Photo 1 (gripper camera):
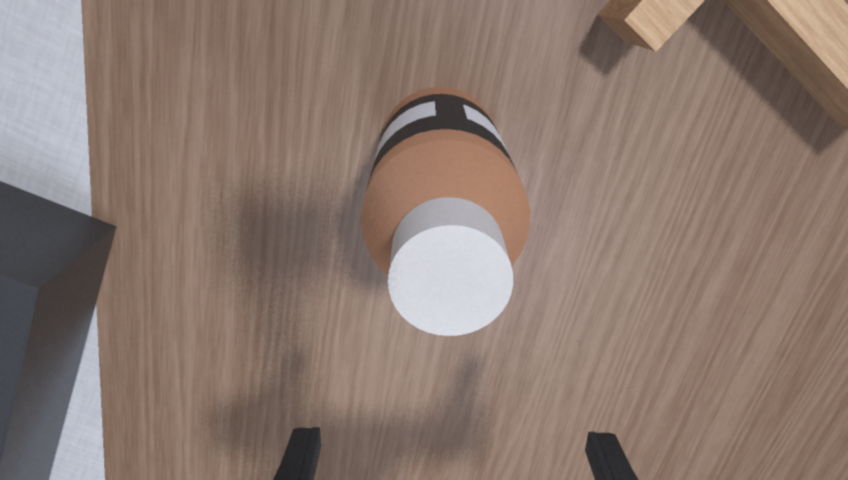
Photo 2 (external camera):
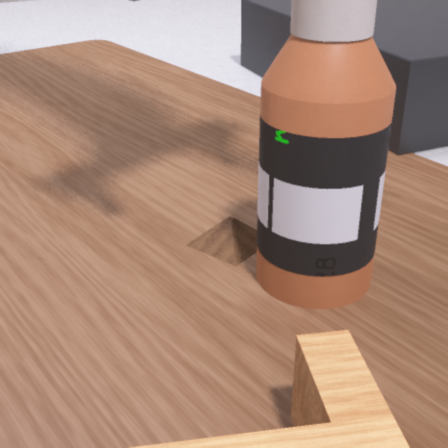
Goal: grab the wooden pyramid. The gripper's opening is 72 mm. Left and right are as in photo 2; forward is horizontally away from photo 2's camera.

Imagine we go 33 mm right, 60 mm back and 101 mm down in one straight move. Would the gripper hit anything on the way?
Yes
